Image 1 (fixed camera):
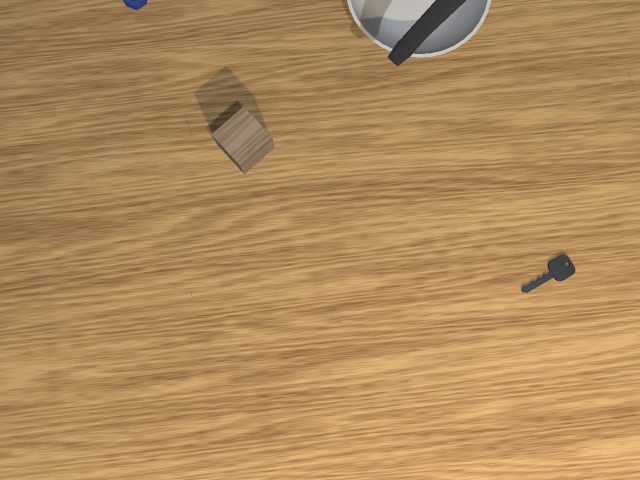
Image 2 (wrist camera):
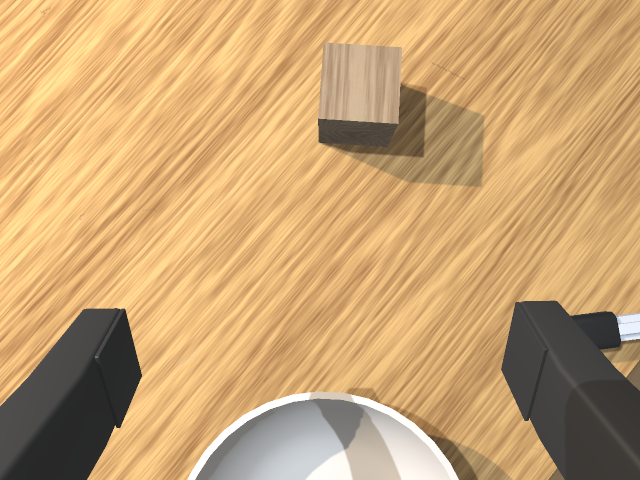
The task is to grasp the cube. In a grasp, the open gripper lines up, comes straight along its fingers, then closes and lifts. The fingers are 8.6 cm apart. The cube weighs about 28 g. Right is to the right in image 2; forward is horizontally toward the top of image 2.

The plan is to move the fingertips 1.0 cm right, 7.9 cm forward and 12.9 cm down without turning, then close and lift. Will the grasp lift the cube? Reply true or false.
false
